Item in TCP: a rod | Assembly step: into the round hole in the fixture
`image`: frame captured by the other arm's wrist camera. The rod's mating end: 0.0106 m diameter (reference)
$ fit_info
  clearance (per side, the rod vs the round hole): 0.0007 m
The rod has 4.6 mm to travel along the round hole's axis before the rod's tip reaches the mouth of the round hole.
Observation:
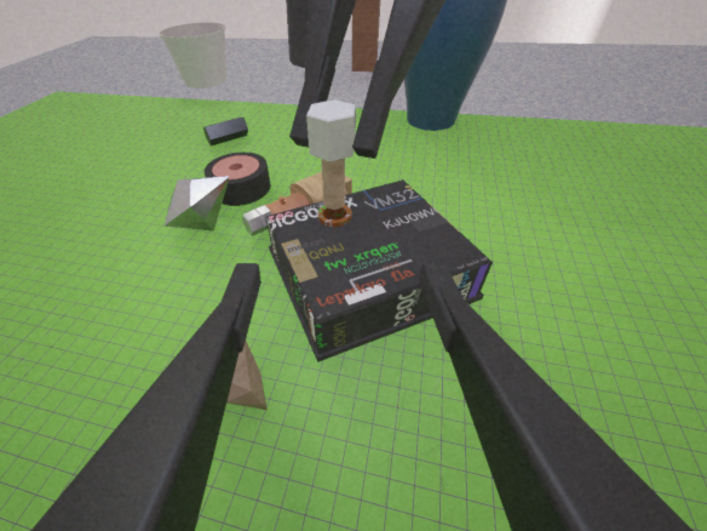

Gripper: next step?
It's lined up and straight, so push it straight in.
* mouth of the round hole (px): (334, 212)
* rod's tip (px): (334, 204)
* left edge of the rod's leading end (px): (326, 205)
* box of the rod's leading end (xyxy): [326, 200, 342, 209]
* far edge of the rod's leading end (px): (334, 200)
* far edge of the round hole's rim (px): (334, 205)
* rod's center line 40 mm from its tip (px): (332, 123)
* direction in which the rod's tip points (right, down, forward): [0.04, 0.70, 0.71]
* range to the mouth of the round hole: 17.6 cm
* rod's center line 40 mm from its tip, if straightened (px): (332, 123)
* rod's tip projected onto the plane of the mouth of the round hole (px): (334, 212)
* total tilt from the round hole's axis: 0°
